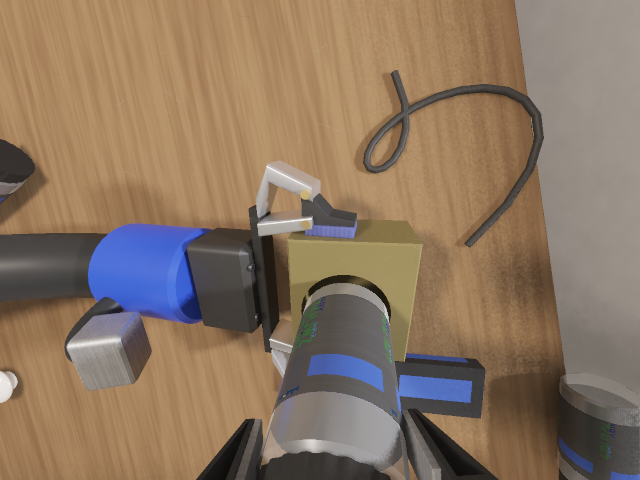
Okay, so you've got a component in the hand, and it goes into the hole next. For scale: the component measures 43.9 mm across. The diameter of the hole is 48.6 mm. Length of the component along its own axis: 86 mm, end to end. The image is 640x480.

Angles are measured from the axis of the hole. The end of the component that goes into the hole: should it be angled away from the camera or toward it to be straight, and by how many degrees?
Away from the camera, 2°
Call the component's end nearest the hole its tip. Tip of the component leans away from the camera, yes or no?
No
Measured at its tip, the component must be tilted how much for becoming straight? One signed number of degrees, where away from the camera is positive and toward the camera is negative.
+2°
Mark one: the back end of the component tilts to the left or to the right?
left
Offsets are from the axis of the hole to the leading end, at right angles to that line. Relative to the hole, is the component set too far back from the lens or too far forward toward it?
Too far forward toward the lens, 1.1 mm.
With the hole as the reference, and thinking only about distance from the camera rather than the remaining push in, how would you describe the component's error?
Closer to the camera than the target
